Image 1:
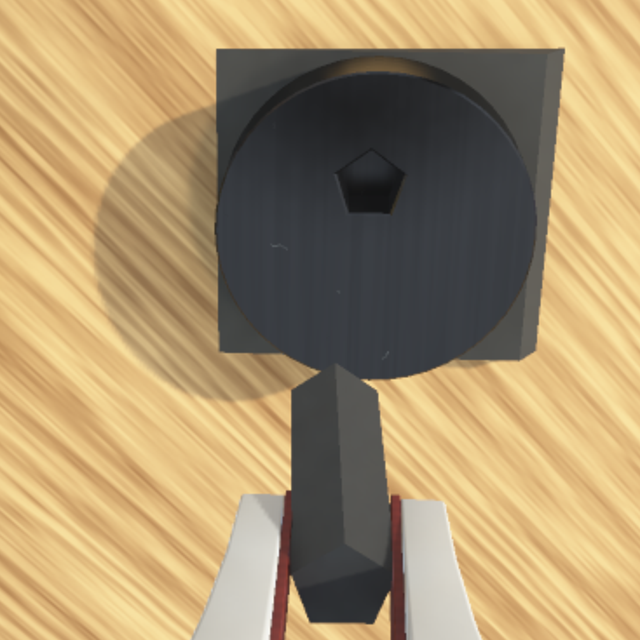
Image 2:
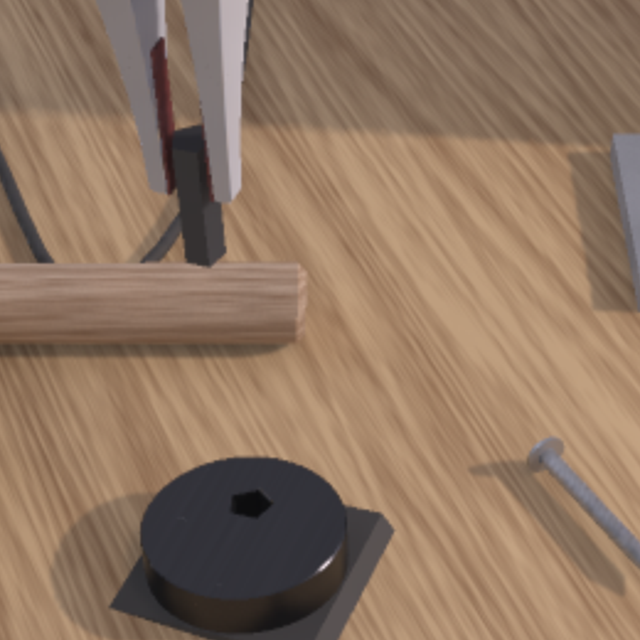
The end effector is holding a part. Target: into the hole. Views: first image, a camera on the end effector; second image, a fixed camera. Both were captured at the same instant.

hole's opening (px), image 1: [370, 185]
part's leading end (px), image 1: [334, 402]
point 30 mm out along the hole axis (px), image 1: [370, 253]
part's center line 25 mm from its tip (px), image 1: [341, 555]
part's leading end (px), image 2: [204, 253]
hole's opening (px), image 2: [250, 503]
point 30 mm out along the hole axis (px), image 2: [240, 400]
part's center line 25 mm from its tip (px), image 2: [193, 156]
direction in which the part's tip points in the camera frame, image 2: [0.18, 0.61, 0.78]
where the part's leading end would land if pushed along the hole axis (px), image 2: [232, 506]
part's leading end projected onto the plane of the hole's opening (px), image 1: [344, 200]

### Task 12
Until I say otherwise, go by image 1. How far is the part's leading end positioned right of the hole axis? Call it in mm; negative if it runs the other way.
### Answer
-4

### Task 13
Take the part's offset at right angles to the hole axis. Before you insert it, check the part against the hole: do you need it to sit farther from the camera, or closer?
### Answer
Closer

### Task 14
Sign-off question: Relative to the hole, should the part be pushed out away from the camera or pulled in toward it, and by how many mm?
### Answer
In toward the camera, 2 mm

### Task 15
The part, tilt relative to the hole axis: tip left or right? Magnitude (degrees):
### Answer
left, 3°

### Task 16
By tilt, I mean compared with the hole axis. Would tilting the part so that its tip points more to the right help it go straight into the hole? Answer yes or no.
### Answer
yes

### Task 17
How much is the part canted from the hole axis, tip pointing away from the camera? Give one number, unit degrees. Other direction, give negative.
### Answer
-6

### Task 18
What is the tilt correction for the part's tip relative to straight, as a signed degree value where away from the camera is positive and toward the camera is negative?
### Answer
+6°
